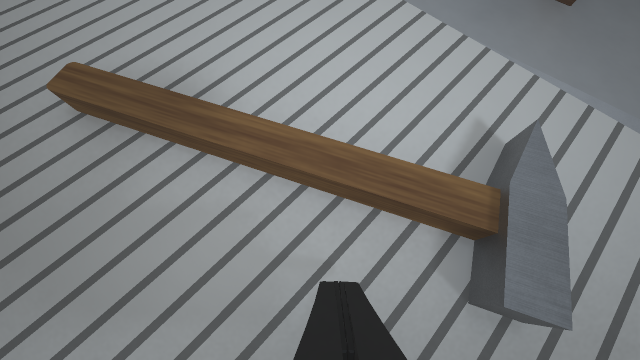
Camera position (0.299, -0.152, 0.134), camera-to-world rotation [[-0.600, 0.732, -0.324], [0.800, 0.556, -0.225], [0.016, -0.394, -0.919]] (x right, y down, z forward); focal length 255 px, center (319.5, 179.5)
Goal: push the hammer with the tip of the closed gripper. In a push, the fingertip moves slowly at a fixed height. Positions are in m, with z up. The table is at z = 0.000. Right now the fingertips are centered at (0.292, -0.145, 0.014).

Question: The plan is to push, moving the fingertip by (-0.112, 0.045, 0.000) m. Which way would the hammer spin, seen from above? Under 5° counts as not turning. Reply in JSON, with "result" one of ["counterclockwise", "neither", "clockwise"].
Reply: {"result": "clockwise"}

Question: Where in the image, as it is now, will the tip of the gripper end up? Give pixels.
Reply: (526, 158)

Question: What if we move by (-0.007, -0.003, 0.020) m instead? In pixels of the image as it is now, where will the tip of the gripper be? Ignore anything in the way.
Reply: (346, 263)

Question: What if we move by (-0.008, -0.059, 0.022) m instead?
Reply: (239, 176)

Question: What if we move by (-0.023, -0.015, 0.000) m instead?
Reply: (339, 223)
